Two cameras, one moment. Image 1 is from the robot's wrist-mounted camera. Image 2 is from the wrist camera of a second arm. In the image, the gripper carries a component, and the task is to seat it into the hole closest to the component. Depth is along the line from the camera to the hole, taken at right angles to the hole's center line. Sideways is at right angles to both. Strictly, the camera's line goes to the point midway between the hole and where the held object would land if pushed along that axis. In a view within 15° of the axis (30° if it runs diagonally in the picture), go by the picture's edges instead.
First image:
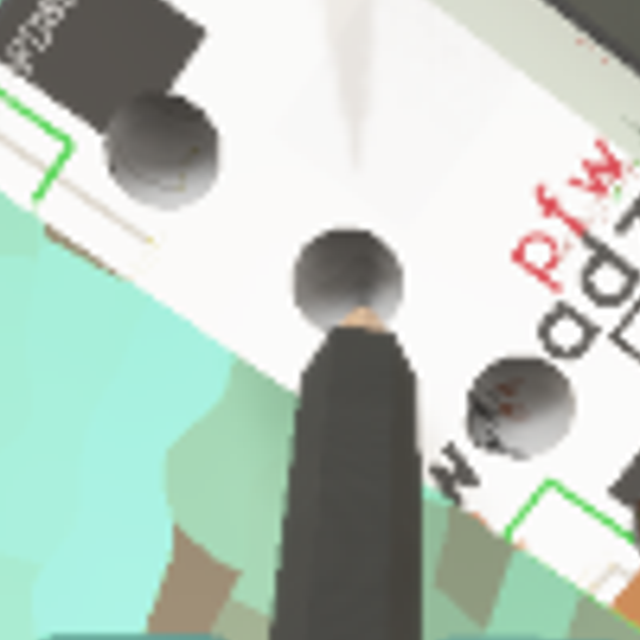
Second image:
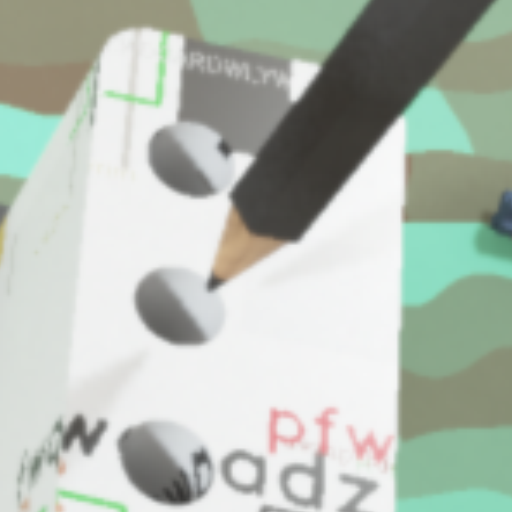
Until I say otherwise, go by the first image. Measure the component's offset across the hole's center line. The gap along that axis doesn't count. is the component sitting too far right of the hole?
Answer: yes
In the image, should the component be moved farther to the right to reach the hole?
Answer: No
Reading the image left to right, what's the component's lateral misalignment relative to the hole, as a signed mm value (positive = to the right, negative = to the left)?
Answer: +1 mm
